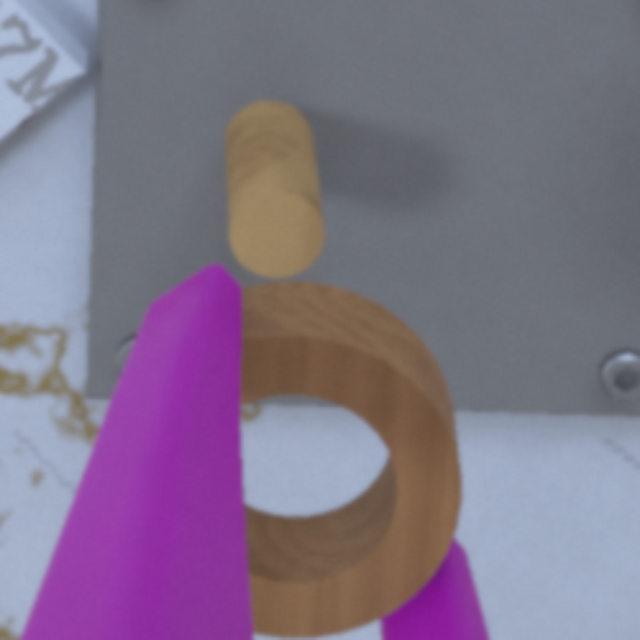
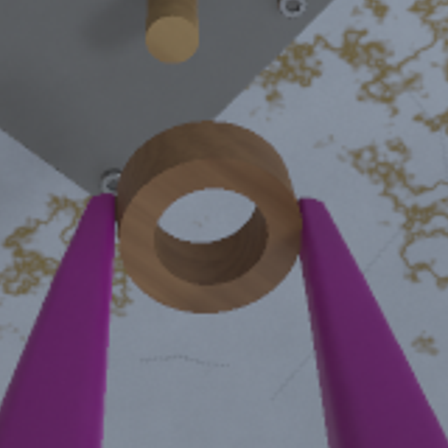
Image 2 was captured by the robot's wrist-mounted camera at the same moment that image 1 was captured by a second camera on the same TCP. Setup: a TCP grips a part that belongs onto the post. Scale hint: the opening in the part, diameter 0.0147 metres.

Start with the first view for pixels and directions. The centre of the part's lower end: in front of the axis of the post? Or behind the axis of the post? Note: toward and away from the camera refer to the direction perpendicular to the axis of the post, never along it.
in front

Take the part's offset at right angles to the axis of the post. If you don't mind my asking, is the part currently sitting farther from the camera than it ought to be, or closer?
closer

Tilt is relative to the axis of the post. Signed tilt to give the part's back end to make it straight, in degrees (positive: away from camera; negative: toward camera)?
+4°
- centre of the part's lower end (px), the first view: (293, 426)
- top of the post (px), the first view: (277, 235)
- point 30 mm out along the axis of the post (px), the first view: (292, 415)
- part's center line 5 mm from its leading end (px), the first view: (293, 460)
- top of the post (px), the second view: (172, 39)
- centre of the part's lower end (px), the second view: (203, 196)
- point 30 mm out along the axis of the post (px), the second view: (172, 140)
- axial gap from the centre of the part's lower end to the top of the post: 39.5 mm
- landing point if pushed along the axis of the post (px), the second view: (197, 55)
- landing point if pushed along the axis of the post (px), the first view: (273, 186)

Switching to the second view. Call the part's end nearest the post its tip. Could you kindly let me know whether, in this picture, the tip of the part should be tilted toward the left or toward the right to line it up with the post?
The tip should be tilted toward the right.

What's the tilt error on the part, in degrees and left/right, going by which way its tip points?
5° left
